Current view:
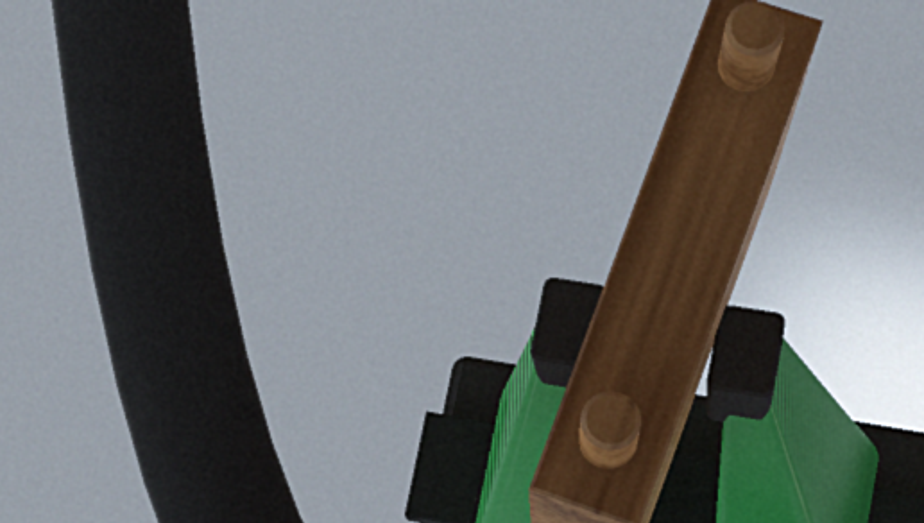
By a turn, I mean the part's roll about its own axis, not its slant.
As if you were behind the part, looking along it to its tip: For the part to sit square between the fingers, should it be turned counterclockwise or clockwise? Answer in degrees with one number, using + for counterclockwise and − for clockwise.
-9

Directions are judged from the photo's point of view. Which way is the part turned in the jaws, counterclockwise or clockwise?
Clockwise
